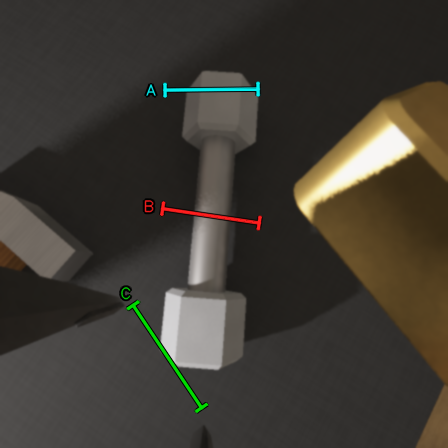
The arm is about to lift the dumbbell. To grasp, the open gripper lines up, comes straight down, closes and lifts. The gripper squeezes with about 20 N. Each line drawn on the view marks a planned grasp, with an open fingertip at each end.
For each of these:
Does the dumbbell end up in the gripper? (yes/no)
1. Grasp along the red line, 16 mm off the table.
yes
